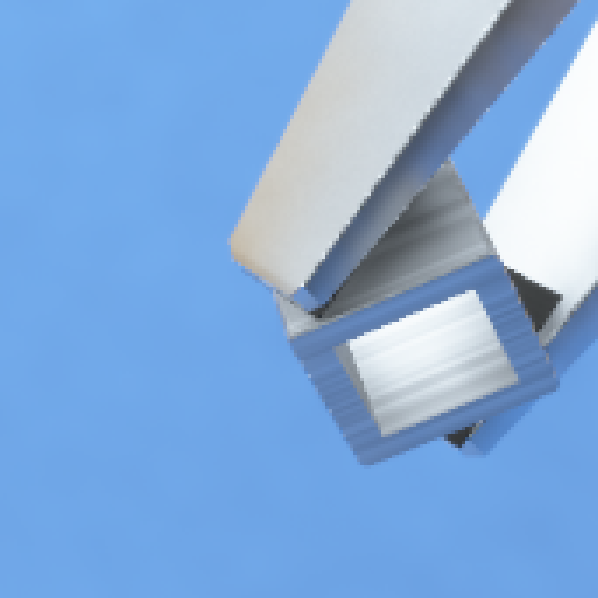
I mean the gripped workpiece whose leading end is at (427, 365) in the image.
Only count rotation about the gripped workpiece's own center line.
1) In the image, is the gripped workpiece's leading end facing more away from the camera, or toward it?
Toward
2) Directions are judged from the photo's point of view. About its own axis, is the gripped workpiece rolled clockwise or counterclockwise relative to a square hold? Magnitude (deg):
Clockwise, 14°
